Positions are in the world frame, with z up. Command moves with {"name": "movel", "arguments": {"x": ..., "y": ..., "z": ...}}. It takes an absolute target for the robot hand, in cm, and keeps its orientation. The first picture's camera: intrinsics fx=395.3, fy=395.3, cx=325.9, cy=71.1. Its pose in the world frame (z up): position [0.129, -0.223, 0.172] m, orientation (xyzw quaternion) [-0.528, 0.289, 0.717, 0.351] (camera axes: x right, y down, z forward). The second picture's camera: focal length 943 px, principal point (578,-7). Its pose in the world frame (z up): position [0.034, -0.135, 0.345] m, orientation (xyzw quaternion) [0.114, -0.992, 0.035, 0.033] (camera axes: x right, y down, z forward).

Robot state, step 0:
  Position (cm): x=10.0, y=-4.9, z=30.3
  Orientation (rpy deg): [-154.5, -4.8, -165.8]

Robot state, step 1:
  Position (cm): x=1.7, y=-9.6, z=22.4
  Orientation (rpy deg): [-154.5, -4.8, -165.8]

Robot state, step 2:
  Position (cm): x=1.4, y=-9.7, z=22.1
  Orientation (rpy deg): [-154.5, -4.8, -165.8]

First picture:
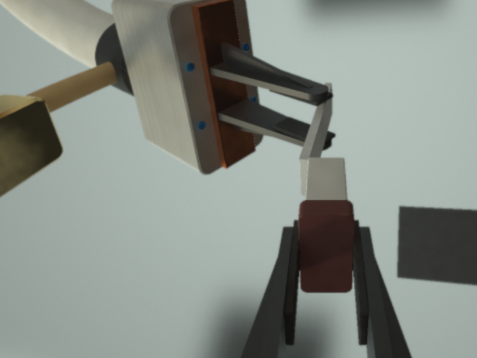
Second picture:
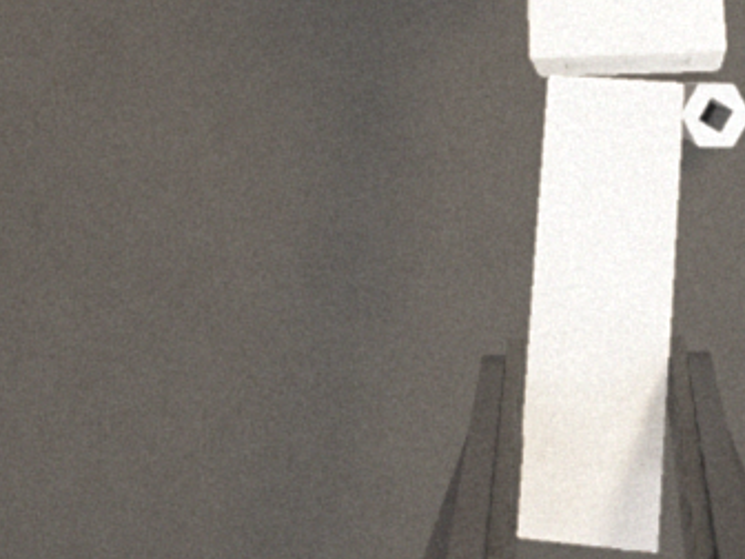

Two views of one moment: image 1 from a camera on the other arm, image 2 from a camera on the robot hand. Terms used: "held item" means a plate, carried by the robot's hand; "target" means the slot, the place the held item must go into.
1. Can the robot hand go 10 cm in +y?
{"name": "movel", "arguments": {"x": 1.4, "y": 0.3, "z": 22.1}}

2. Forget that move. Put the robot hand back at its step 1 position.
{"name": "movel", "arguments": {"x": 1.7, "y": -9.6, "z": 22.4}}

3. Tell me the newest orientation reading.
[-154.5, -4.8, -165.8]
